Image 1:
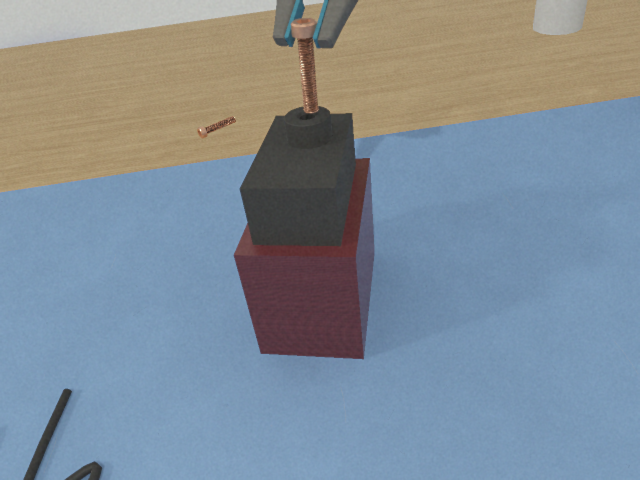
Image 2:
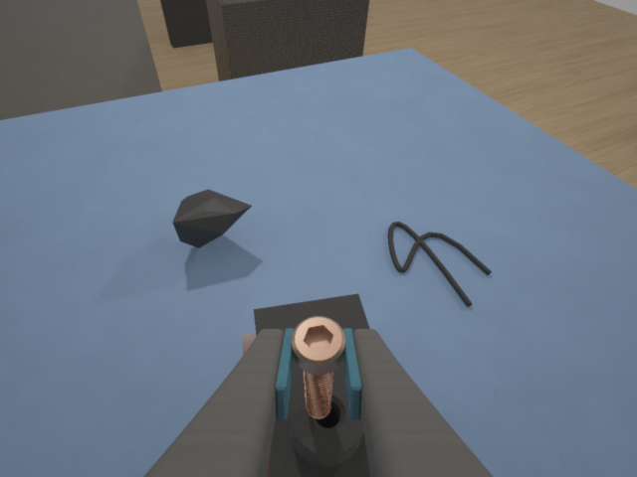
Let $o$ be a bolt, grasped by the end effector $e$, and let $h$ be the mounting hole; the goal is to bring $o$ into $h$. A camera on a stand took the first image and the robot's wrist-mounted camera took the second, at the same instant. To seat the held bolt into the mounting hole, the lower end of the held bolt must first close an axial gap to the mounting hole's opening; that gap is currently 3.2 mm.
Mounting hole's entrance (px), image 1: (306, 115)
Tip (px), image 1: (311, 110)
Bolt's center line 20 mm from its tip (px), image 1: (308, 73)
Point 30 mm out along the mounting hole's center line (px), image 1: (299, 58)
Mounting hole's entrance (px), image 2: (327, 412)
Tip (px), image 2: (318, 406)
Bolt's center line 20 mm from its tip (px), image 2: (318, 381)
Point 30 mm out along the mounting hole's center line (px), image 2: (334, 374)
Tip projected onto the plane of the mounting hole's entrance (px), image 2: (318, 409)
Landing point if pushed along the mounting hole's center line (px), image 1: (311, 116)

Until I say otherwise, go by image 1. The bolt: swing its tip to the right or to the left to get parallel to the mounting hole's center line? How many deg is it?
Right, 2 deg
